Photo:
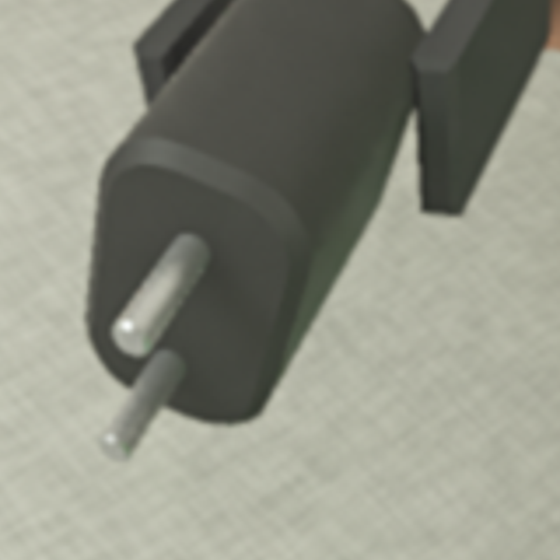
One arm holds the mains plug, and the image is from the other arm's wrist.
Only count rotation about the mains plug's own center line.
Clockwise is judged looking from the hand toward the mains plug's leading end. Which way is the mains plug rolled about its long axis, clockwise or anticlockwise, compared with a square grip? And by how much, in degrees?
Anticlockwise, 22°
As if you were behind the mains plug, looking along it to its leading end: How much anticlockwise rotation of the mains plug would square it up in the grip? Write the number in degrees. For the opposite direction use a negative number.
-22
